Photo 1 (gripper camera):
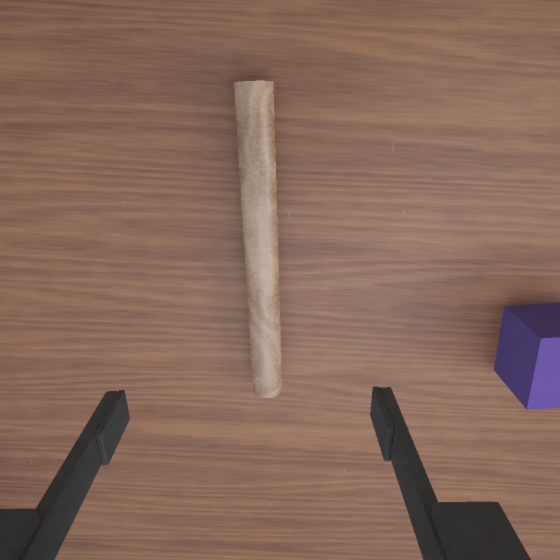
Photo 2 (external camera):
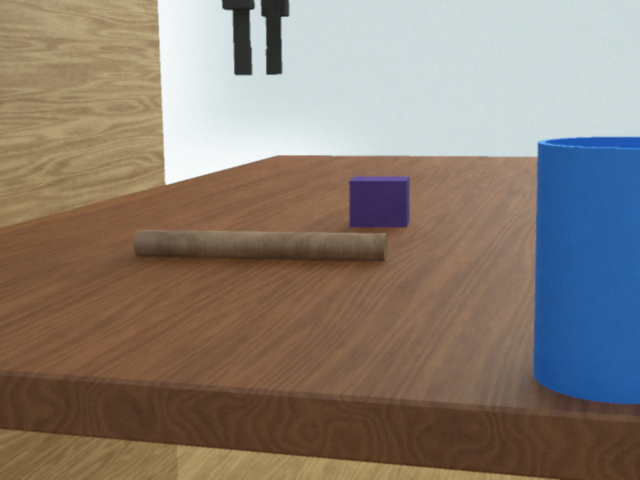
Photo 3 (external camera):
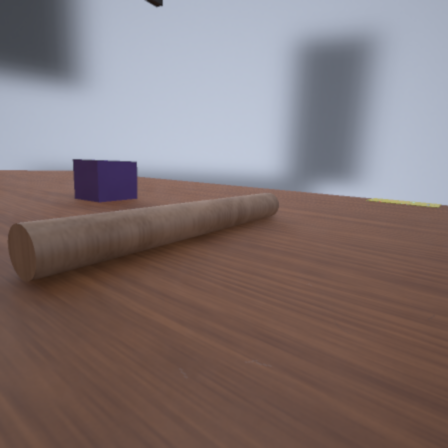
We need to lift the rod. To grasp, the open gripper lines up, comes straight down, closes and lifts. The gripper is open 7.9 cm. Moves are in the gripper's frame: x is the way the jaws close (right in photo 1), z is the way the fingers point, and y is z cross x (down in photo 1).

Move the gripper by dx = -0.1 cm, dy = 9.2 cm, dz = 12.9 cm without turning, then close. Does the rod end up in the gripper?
Yes.
